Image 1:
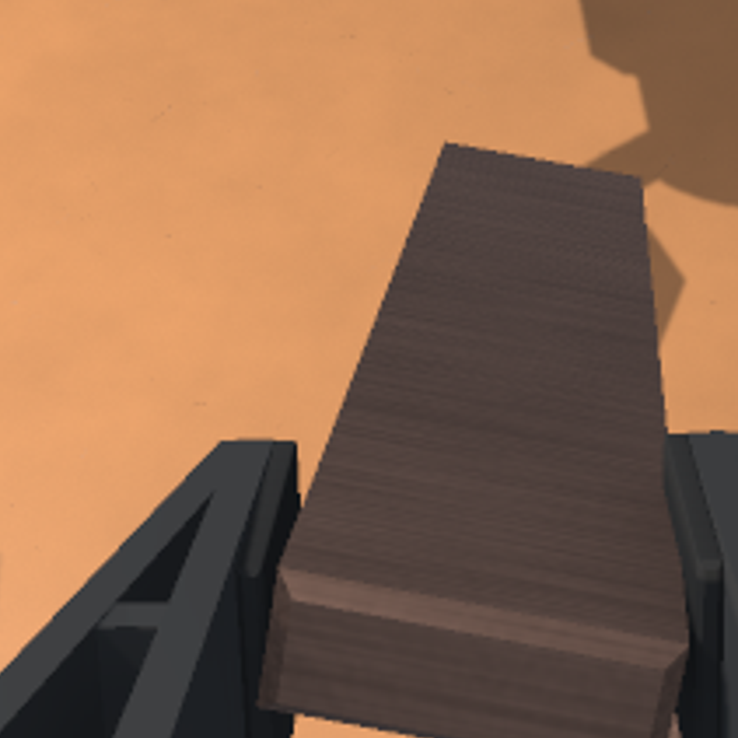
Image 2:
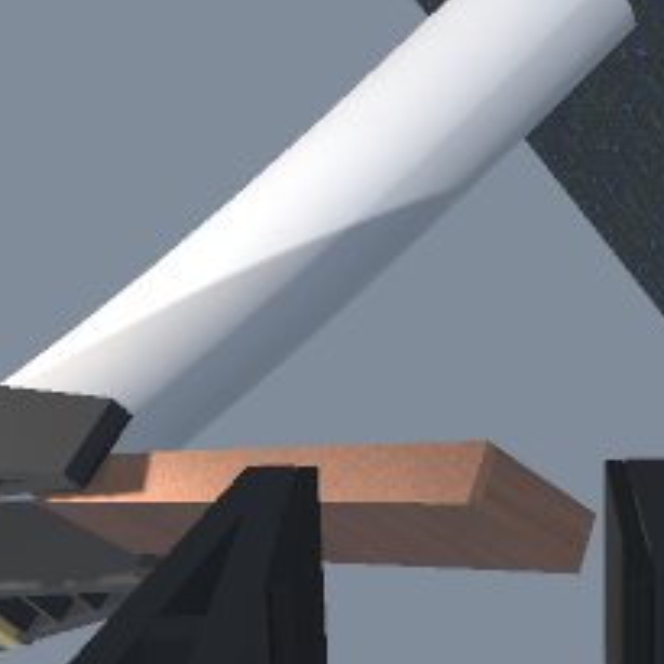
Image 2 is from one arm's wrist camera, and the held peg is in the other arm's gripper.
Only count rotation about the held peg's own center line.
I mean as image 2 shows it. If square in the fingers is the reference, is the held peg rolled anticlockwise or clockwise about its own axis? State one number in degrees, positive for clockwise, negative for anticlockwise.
-11
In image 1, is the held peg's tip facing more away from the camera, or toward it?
away
